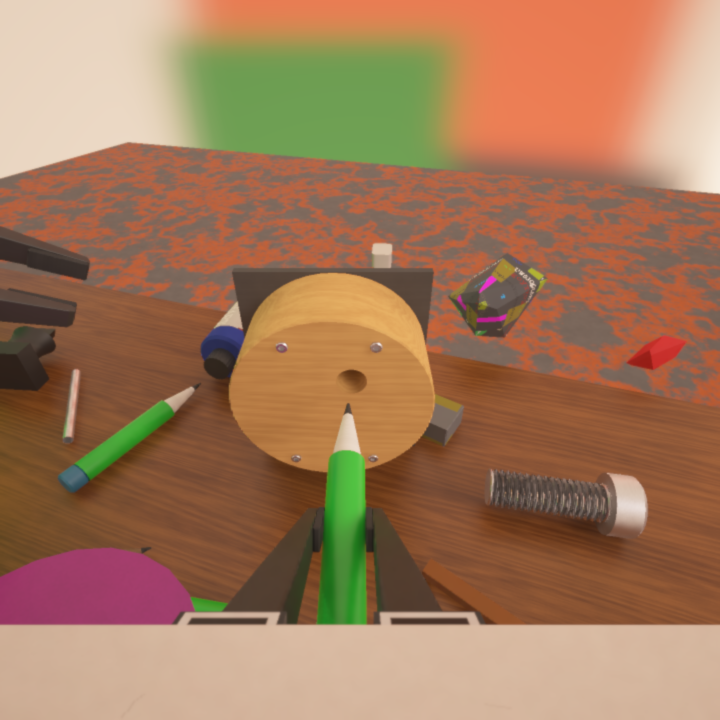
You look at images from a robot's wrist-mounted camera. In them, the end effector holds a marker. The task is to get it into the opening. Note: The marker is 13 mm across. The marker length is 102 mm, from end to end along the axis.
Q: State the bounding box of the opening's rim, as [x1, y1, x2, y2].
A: [336, 369, 367, 393]
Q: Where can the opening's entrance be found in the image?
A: (351, 381)
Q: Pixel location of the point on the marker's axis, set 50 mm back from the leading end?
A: (345, 510)
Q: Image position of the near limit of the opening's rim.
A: (351, 369)
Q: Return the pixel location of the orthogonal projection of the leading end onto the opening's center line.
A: (351, 406)
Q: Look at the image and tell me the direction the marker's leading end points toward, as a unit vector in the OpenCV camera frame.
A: [0.00, -0.60, 0.80]
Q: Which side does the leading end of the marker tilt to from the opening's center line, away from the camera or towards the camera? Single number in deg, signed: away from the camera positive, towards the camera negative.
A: 0
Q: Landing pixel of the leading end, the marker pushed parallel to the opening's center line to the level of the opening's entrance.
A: (349, 379)
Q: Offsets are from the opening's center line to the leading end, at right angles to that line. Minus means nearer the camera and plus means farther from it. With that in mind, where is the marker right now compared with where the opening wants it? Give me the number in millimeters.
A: -1.0 mm
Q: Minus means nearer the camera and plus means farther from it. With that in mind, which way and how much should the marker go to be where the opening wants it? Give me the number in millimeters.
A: +1.0 mm
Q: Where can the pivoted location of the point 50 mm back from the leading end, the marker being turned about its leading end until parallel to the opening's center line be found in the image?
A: (345, 510)
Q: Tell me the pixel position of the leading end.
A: (348, 404)
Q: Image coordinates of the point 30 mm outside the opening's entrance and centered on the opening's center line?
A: (350, 431)
